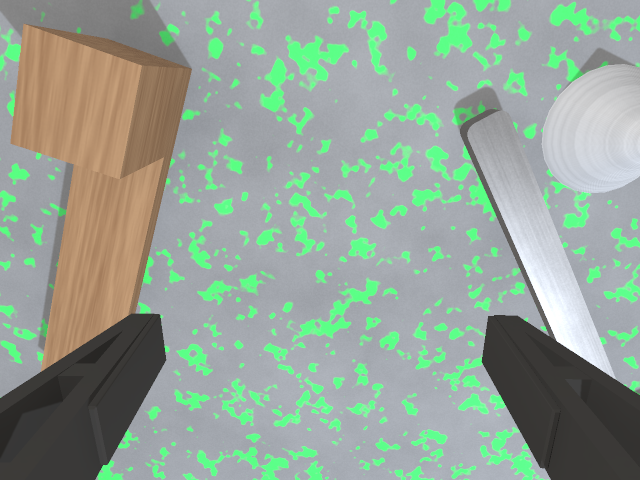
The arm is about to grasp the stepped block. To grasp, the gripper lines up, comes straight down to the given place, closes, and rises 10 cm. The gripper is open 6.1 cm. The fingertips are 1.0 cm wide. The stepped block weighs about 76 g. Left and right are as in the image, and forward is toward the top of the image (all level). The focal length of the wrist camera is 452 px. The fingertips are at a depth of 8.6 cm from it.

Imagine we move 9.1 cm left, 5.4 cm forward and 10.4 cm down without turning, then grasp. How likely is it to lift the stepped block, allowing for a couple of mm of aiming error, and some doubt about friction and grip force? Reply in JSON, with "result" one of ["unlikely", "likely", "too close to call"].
{"result": "unlikely"}

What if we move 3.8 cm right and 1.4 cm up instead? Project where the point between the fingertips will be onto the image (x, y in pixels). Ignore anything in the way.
(560, 385)

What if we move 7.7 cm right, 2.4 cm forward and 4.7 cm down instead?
(609, 165)
